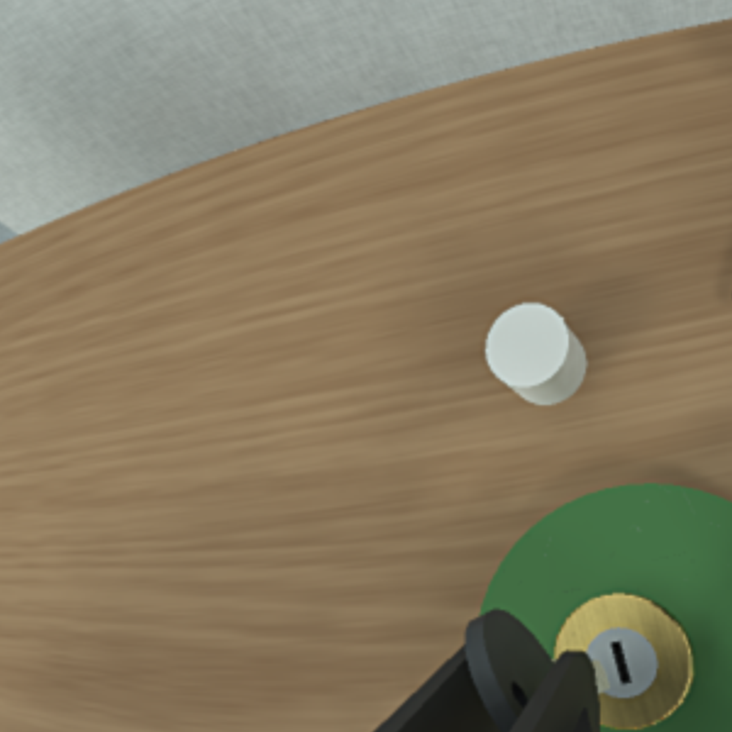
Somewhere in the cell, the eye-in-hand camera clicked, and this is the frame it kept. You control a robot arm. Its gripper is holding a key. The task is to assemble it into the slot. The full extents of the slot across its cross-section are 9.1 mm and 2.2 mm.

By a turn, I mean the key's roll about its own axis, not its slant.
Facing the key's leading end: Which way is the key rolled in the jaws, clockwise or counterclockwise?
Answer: clockwise
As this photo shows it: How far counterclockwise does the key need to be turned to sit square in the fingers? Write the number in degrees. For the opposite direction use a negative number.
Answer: -30
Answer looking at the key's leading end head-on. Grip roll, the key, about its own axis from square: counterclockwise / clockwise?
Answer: clockwise
